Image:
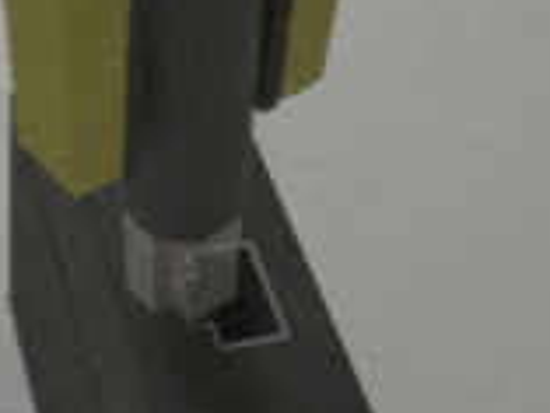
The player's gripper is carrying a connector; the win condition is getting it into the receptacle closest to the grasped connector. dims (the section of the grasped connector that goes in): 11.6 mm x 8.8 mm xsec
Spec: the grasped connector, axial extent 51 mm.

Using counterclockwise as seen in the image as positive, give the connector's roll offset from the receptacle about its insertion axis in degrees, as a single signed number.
21

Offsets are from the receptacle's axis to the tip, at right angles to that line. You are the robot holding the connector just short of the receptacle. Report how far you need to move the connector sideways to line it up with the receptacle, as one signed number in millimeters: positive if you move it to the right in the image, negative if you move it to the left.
+6.5 mm

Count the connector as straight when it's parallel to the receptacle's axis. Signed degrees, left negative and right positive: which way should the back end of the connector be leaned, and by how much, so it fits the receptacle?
+6°

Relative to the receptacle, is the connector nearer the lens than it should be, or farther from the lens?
Nearer

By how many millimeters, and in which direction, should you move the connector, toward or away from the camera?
2.1 mm away from the camera
